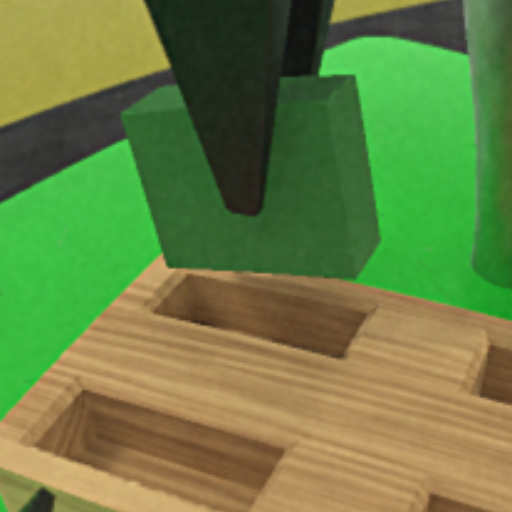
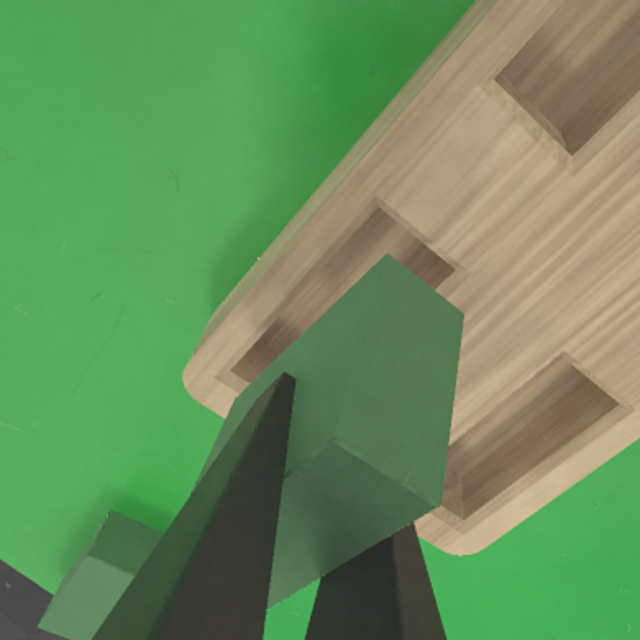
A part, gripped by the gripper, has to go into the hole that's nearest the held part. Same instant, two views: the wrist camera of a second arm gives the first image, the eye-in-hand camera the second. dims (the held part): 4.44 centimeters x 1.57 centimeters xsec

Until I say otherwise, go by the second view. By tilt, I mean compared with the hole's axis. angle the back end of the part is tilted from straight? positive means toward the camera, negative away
-8°
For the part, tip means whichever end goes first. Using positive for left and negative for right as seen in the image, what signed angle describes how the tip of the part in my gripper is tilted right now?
-4°
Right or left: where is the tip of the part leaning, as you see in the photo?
right
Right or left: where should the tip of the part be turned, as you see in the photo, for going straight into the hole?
left
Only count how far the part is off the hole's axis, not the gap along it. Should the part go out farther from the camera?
Yes
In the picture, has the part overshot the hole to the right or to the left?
It has overshot to the right.
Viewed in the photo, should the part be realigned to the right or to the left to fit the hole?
Left
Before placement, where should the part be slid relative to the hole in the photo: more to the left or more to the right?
It should be slid more to the left.
